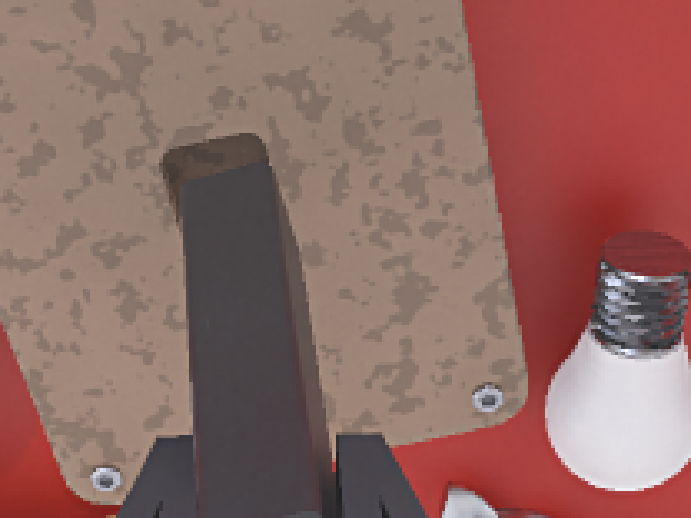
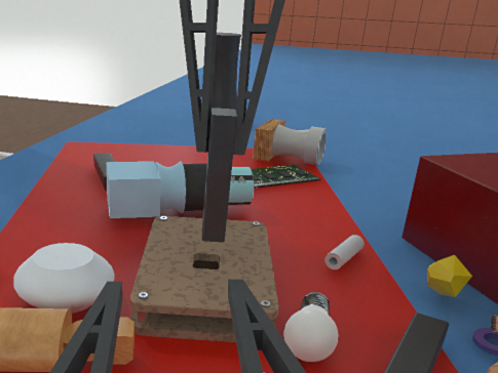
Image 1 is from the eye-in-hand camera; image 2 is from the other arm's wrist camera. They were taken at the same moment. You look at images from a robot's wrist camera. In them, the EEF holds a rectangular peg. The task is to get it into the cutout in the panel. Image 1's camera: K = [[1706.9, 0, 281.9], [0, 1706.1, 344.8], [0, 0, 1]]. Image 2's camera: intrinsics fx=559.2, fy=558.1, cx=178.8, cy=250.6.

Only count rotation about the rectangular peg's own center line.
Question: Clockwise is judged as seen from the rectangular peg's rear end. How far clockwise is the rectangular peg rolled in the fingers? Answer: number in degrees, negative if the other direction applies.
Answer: -15

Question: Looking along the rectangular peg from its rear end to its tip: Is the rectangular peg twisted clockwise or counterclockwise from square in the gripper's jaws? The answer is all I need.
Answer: counterclockwise

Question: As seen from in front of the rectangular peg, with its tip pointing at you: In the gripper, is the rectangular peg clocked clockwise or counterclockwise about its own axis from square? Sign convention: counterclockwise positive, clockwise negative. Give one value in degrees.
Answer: -15

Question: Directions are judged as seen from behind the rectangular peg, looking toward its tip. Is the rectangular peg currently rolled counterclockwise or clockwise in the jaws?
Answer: counterclockwise
